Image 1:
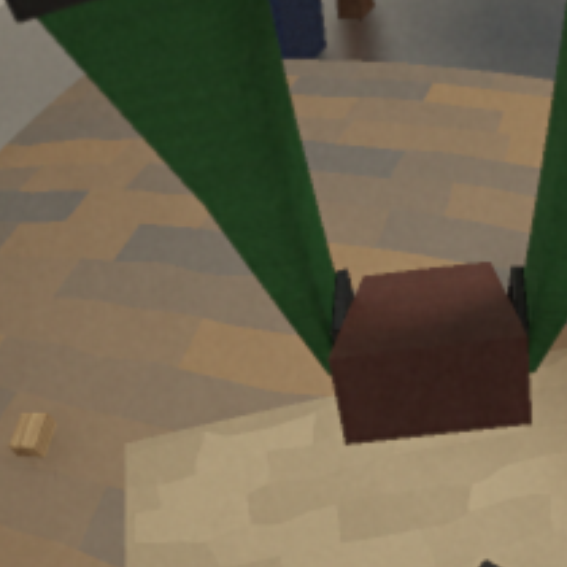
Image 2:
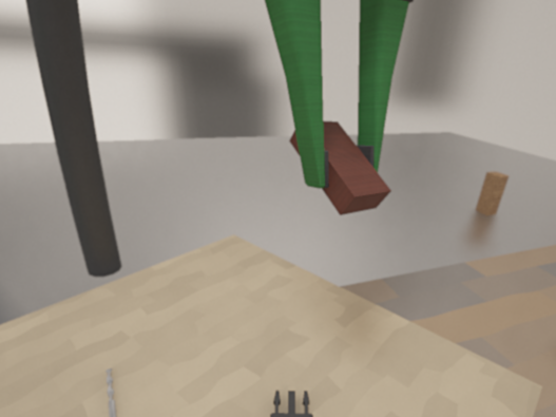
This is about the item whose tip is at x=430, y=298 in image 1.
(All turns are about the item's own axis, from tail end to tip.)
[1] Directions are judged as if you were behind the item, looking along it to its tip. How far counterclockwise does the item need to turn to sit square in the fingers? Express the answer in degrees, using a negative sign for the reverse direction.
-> -5
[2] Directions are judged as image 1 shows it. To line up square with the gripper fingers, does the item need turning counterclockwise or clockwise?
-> Clockwise
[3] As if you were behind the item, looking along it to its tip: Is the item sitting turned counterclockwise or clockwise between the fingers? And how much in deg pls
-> 5° counterclockwise
